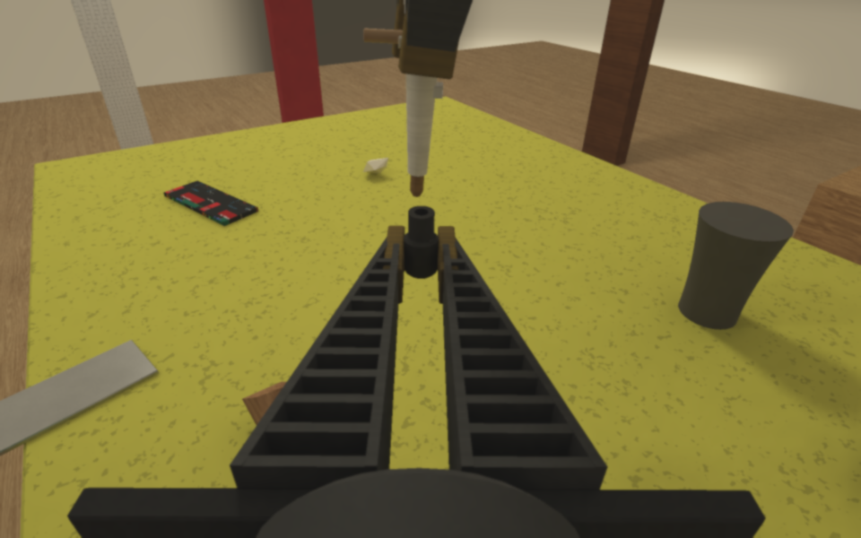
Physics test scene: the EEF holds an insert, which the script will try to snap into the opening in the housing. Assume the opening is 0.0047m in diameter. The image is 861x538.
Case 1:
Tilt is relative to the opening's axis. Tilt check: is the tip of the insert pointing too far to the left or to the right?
left

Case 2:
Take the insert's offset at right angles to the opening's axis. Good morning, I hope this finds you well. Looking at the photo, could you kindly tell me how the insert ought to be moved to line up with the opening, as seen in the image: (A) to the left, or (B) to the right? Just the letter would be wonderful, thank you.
B

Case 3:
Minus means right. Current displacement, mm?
1.6 mm

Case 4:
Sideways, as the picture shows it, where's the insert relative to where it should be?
Too far left
